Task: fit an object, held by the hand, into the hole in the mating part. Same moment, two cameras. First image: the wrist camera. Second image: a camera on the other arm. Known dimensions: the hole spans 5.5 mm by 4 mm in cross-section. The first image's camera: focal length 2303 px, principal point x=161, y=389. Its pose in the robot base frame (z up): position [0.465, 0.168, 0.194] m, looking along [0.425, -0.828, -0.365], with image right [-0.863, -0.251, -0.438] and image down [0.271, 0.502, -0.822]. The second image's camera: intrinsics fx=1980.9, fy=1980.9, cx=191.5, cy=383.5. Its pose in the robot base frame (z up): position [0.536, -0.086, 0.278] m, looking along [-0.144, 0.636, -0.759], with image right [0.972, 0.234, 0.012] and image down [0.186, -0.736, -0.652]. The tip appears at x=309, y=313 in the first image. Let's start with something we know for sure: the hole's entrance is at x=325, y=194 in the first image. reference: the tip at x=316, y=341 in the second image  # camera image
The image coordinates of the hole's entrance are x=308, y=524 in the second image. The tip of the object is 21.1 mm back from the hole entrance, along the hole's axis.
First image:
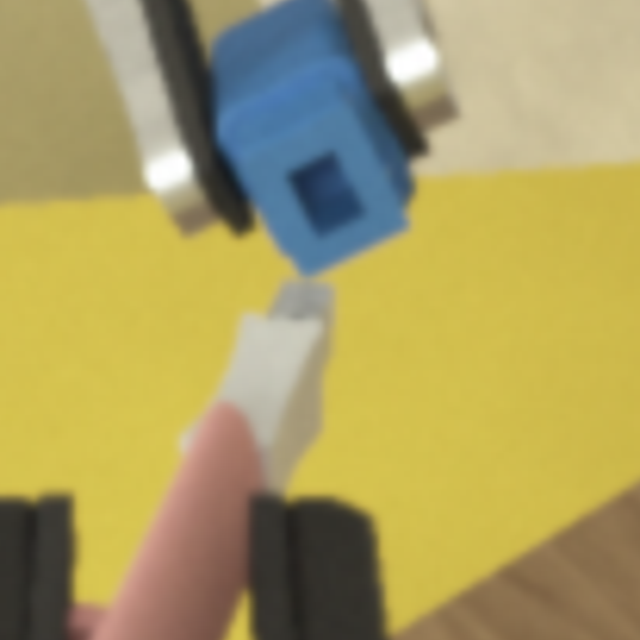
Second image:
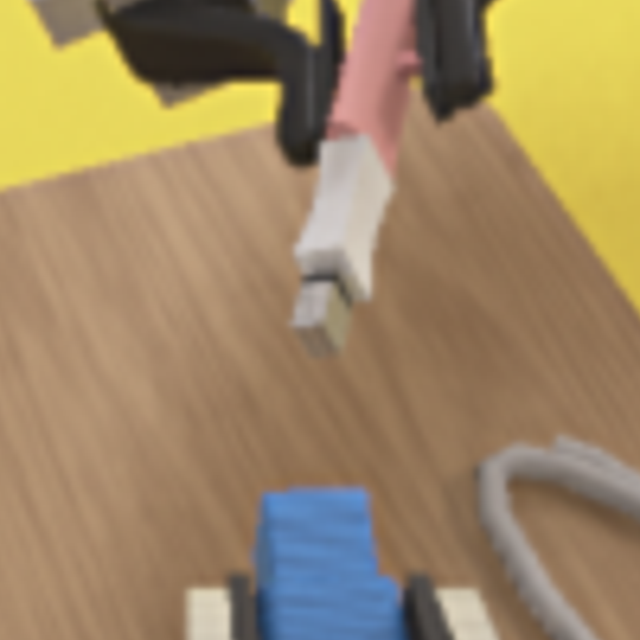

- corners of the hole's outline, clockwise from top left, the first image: x=284, y=175, x=333, y=149, x=366, y=214, x=318, y=239
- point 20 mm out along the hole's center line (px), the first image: x=346, y=279
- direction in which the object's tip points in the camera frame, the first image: [0.25, -0.46, 0.85]
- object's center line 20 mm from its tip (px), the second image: x=351, y=192
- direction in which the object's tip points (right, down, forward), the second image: [-0.22, 0.76, -0.61]
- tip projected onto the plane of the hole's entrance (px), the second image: x=342, y=527
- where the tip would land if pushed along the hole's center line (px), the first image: x=292, y=221

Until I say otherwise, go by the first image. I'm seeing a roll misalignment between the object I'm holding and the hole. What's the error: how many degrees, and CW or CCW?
28° CW

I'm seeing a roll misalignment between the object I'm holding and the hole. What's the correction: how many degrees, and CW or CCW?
28° CCW

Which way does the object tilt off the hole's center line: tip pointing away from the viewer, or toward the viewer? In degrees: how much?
5° toward

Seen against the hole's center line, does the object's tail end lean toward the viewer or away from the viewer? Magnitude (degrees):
5° away

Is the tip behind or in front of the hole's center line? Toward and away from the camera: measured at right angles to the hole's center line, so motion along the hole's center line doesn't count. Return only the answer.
behind

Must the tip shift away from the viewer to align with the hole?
no

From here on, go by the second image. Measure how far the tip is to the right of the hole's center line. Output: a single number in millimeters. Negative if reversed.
+3

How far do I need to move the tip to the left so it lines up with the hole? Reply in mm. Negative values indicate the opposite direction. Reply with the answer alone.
+3

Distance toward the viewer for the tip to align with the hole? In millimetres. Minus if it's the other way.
+1

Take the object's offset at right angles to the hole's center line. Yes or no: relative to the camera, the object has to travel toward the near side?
Yes

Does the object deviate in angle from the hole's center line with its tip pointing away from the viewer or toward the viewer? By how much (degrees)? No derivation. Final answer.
3° toward
